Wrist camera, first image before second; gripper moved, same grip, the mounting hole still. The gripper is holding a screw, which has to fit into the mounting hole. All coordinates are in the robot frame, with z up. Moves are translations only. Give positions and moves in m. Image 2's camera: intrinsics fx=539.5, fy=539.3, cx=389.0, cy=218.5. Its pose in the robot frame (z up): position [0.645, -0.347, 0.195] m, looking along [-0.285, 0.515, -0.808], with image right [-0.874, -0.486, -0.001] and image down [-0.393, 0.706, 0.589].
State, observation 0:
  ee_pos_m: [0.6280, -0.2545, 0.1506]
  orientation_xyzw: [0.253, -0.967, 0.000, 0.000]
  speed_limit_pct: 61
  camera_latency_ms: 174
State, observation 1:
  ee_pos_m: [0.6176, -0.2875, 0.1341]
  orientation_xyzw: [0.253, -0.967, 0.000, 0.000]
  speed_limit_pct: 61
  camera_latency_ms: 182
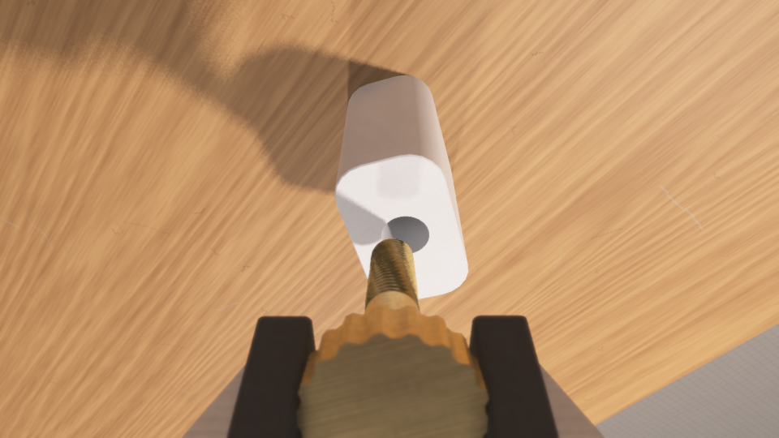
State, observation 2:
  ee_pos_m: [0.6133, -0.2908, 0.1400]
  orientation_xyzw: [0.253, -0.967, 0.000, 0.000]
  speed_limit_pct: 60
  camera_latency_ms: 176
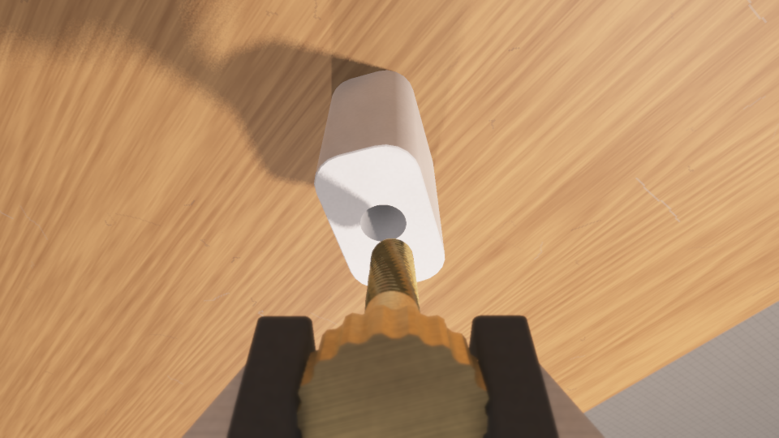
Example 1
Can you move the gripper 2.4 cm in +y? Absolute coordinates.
[0.6133, -0.2668, 0.1400]

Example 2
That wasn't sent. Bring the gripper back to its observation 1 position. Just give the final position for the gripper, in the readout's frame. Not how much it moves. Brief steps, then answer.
Now at [0.6133, -0.2908, 0.1400]
Move by [0.0043, 0.0033, -0.0059]
x: 0.6133 + 0.0043 = 0.6176
y: -0.2908 + 0.0033 = -0.2875
z: 0.1400 - 0.0059 = 0.1341
Answer: [0.6176, -0.2875, 0.1341]
